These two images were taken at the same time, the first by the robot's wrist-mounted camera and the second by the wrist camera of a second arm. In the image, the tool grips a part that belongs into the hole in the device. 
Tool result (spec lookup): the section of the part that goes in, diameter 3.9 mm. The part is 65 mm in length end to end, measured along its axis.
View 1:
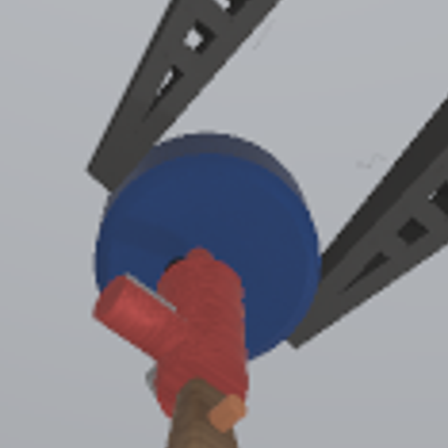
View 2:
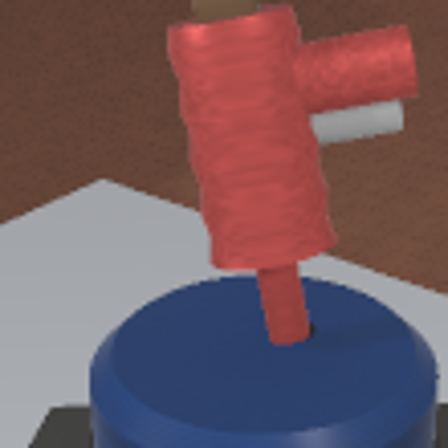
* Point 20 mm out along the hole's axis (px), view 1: (180, 322)
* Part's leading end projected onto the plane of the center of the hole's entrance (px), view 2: (290, 349)
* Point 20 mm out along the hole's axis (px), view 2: (294, 136)
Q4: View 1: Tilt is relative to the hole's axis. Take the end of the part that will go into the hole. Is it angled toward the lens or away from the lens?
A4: Toward the lens
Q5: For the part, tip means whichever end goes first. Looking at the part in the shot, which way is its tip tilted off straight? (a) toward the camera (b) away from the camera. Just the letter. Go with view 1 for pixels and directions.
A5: a
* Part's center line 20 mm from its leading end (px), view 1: (200, 344)
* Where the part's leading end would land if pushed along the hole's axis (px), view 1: (198, 255)
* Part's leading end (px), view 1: (198, 258)
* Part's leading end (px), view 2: (290, 336)
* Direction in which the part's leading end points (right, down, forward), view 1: [-0.01, -0.61, 0.79]
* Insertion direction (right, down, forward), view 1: [-0.01, -0.38, 0.93]
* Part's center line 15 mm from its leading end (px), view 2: (260, 182)
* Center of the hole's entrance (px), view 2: (293, 329)
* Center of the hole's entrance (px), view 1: (180, 271)
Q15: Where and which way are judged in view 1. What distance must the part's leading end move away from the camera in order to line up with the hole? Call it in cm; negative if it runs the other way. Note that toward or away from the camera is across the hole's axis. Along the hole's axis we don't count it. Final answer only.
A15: 0.24
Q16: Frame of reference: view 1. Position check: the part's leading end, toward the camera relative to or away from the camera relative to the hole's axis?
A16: Toward
